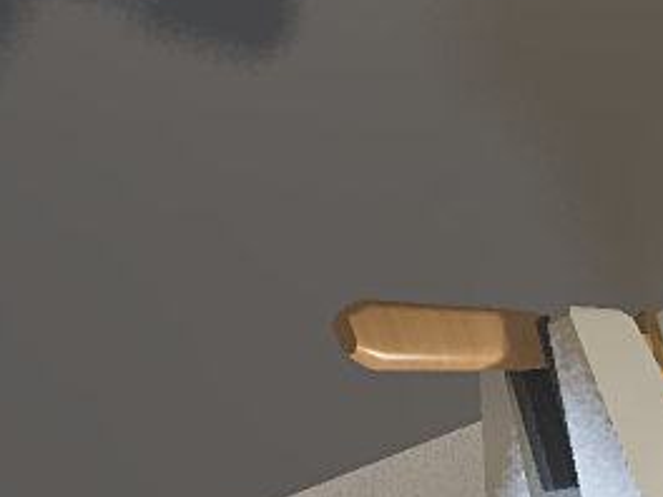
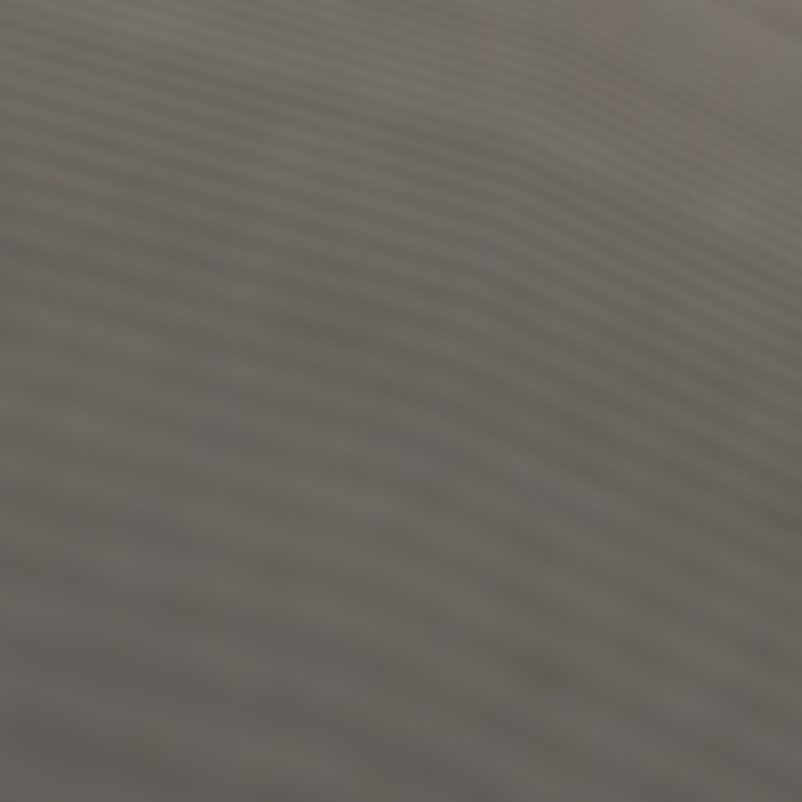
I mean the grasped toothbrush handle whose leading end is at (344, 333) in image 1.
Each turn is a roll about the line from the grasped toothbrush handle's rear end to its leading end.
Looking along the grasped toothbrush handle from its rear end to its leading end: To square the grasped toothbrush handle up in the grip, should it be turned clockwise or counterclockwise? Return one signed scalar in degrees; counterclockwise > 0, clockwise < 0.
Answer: +5

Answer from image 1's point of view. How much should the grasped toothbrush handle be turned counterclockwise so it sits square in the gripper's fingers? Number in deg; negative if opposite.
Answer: -5

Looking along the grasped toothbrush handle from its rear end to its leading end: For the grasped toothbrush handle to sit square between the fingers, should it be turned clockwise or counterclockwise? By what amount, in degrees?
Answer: 5° counterclockwise

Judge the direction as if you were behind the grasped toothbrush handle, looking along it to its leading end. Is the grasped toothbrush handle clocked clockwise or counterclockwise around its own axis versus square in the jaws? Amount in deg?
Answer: 5° clockwise
